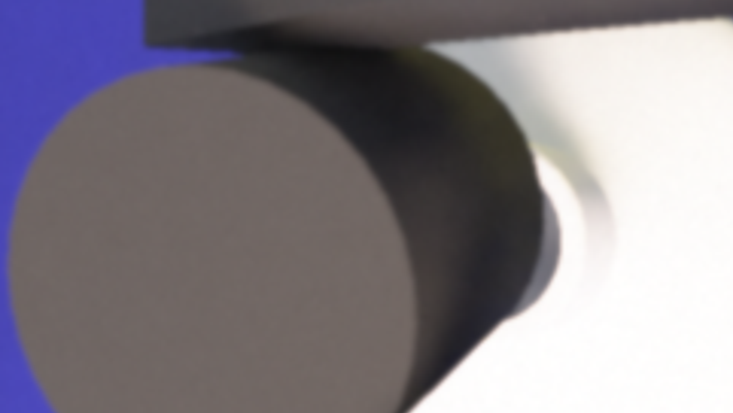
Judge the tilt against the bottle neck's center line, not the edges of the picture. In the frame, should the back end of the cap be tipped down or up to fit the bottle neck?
up
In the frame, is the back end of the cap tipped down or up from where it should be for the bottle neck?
down
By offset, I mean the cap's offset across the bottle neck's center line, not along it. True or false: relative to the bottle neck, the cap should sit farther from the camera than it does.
True
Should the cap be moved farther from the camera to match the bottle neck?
Yes
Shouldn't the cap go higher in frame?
No
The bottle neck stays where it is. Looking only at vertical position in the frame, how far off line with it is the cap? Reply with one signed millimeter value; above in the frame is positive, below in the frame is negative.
+3 mm
